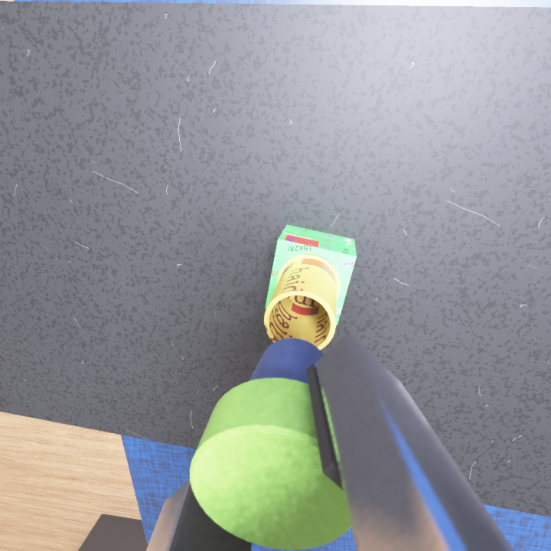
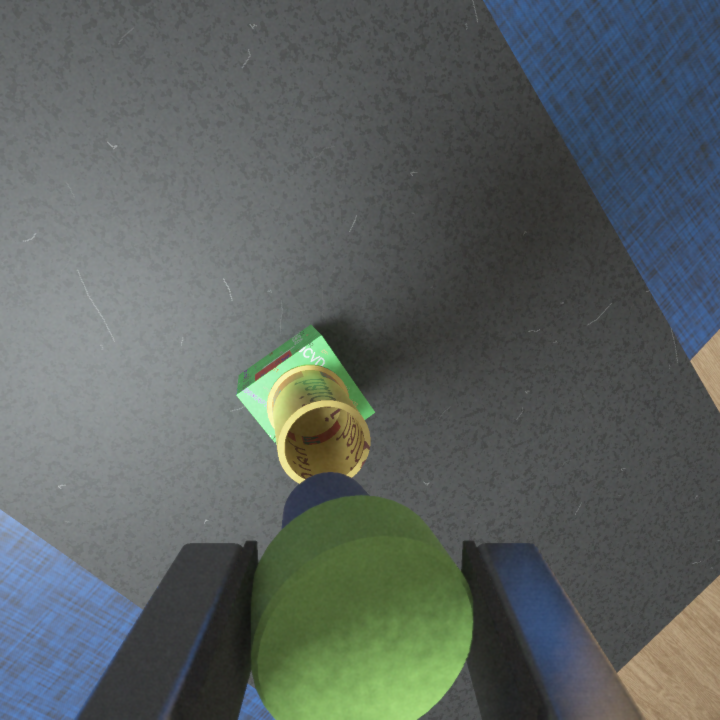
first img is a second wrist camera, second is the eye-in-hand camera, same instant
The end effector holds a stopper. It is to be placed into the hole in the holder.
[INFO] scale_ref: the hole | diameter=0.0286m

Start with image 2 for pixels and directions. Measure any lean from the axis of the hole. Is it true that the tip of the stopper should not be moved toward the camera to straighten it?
No
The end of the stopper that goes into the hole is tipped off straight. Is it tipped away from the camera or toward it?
away
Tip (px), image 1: [294, 366]
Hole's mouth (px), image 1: [299, 323]
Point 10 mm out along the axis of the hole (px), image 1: [296, 334]
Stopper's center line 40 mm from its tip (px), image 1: [276, 471]
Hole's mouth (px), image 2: [325, 445]
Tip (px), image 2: [326, 513]
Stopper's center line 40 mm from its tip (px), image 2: [362, 621]
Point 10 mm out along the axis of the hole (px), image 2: [329, 456]
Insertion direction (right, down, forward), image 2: [-0.23, -0.21, 0.95]
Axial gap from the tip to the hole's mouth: 41 mm
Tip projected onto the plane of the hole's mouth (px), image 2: [308, 452]
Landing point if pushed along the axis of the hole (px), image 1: [305, 312]
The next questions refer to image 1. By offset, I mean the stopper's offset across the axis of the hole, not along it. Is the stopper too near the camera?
Yes
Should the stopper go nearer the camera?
No
